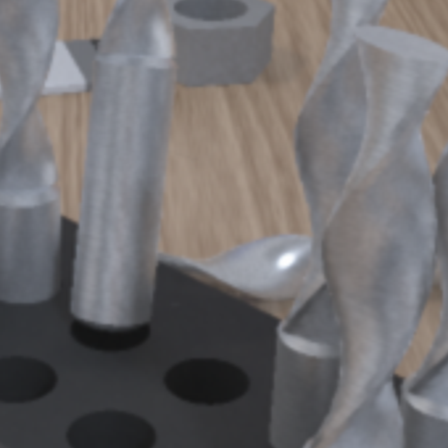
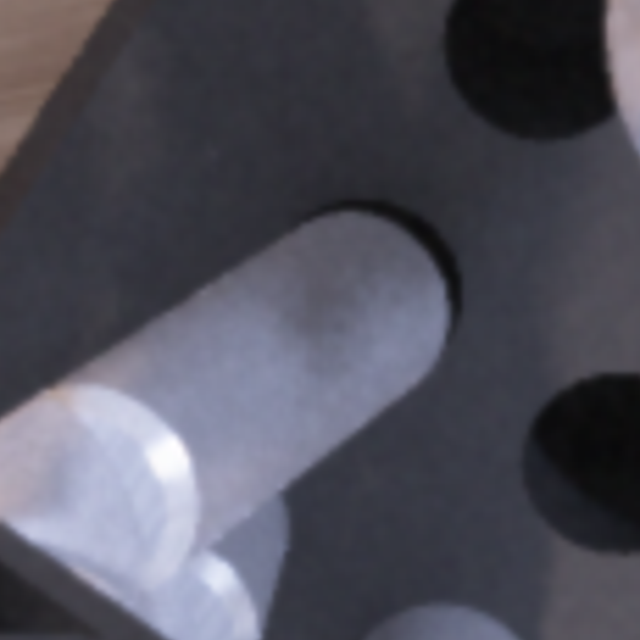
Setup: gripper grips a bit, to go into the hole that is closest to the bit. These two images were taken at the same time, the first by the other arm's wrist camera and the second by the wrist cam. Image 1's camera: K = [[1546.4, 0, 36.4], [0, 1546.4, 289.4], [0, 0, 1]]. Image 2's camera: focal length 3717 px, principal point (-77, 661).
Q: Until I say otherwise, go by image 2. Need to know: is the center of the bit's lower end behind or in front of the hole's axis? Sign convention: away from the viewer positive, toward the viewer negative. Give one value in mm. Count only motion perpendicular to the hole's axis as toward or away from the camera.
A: 0
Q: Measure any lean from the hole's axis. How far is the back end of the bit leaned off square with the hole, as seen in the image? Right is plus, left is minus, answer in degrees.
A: -16°
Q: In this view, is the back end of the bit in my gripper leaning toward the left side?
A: Yes
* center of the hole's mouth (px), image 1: (110, 329)
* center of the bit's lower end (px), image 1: (109, 321)
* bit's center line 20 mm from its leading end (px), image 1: (124, 178)
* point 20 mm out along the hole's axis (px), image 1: (112, 200)
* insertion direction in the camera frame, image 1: [0.01, 0.86, 0.50]
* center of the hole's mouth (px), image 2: (363, 293)
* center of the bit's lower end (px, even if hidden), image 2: (363, 302)
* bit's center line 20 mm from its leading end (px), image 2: (222, 402)
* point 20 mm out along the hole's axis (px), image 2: (329, 412)
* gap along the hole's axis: 1 mm
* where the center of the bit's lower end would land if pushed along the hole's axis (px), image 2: (365, 294)
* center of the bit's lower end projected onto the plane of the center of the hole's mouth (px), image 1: (109, 330)
